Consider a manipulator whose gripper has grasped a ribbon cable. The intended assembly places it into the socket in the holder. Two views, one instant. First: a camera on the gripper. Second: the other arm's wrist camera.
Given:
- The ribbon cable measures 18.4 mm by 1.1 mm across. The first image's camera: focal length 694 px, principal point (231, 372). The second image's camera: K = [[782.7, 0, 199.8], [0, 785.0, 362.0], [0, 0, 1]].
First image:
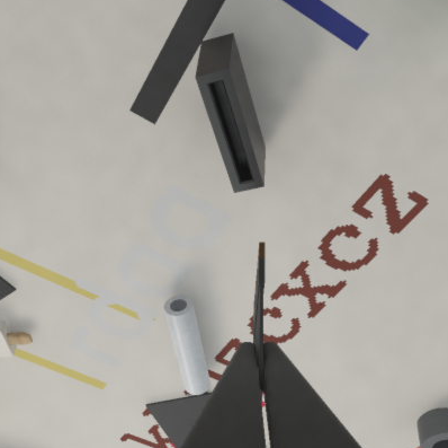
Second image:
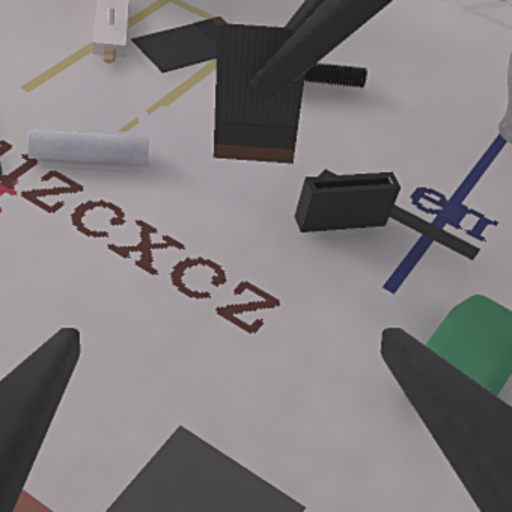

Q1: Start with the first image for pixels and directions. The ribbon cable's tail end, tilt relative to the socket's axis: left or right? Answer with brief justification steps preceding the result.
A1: Leading end at (258, 275)
20 mm back along its center line: (258, 358)
If it were straight, that would be at (255, 351)
The difference has a component of 3.2 px right
At about 5.58 px/mm, that's 3.2 / 5.58 = 0.6 mm
Its tail end leans asin(0.6 / 20) = 2° that way, so its leading end points left
So: right

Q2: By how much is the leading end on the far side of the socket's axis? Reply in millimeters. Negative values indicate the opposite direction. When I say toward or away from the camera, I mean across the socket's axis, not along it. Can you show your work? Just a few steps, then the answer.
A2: The first image: leading end at (258, 275), socket at (231, 135)
The second image: leading end at (253, 159), socket at (353, 182)
Let g be the gap along the axis, d the offset away from the first image's camera, and s the offset to the right in the first image
s ≈ 6.7 mm
In the first image it looks 25.4 mm out along the axis: 0.52 g + 0.85 d - 0.04 s = 25.4
In the second image it looks -1.8 mm out along the axis: 0.79 g - 0.14 d - 0.6 s = -1.8
Solving: g = 7.4 mm, d = 25.7 mm
So: 25.7

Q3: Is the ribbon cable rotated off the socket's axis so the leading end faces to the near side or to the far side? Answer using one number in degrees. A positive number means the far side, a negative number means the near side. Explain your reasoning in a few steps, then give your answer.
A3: Leading end at (258, 275)
20 mm back along its center line: (258, 358)
If it were straight, that would be at (255, 351)
The difference has a component of 7.3 px to the far side
At about 3.72 px/mm, that's 7.3 / 3.72 = 2.0 mm
Its tail end leans asin(2.0 / 20) = 6° that way, so its leading end points to the near side
So: -6

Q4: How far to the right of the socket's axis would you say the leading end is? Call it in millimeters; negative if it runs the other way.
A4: 6.7

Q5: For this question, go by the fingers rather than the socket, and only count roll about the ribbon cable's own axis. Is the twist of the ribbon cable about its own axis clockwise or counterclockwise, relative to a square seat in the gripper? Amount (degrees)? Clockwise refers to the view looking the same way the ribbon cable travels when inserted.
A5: clockwise, 2 degrees

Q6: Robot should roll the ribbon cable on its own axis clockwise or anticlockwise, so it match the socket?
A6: anticlockwise

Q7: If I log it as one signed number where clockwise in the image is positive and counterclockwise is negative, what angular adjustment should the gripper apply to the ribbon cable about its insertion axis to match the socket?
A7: -18°

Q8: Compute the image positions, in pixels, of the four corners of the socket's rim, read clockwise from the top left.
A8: (209, 85), (221, 81), (252, 180), (240, 183)

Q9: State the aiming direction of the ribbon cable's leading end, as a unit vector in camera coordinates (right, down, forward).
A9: [0.03, -0.82, 0.56]

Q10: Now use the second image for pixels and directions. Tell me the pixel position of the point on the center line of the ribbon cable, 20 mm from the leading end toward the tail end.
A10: (259, 83)

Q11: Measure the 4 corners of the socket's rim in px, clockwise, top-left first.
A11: (314, 181), (388, 176), (391, 183), (317, 187)

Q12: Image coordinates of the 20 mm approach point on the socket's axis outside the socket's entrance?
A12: (377, 112)

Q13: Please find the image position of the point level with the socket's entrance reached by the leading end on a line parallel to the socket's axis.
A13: (248, 184)

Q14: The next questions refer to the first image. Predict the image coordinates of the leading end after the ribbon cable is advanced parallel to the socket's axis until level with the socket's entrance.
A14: (259, 251)
